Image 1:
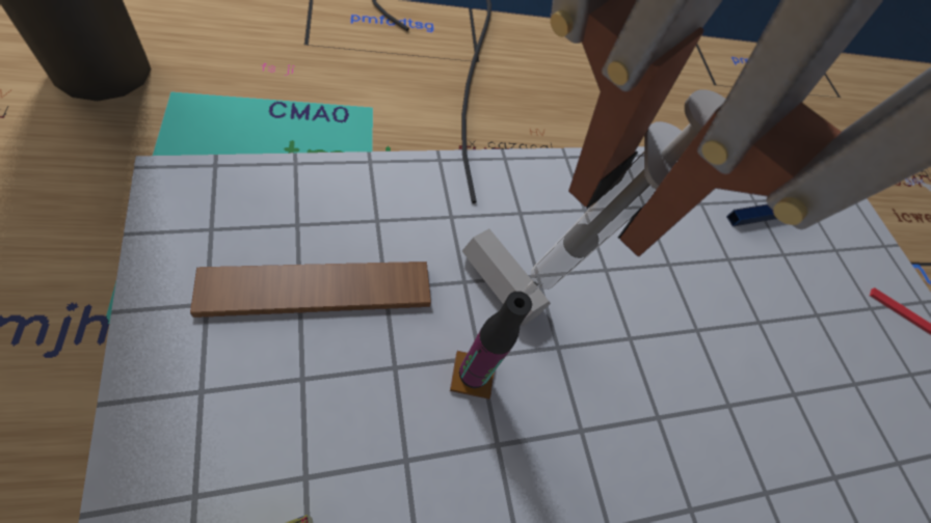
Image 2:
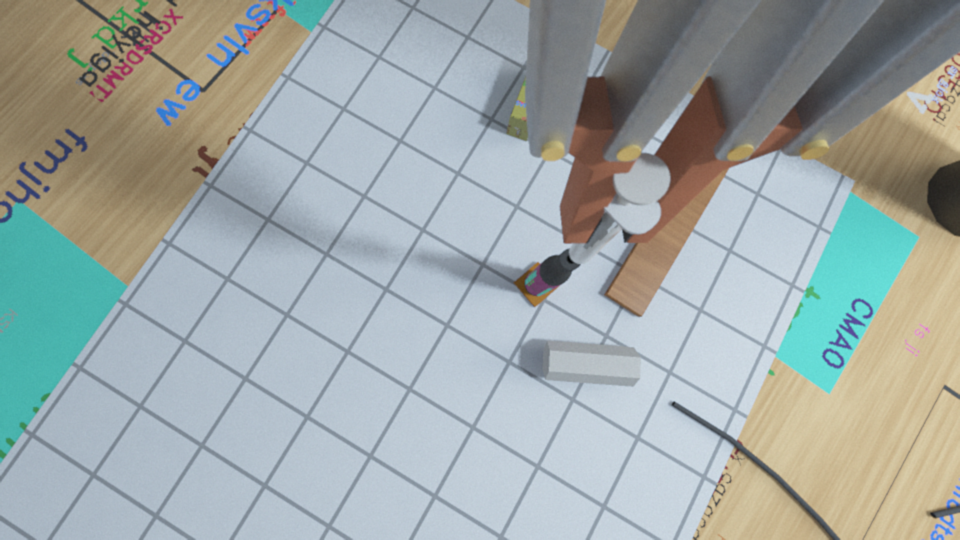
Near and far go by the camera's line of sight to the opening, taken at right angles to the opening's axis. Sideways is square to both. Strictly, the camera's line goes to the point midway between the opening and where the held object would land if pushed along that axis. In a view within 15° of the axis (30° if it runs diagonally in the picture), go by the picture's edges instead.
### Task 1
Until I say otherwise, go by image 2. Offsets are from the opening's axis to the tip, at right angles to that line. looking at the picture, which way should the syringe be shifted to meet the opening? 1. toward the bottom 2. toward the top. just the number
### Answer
2

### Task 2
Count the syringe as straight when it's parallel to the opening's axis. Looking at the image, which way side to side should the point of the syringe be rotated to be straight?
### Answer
Left

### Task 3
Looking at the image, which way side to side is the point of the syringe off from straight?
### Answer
Right
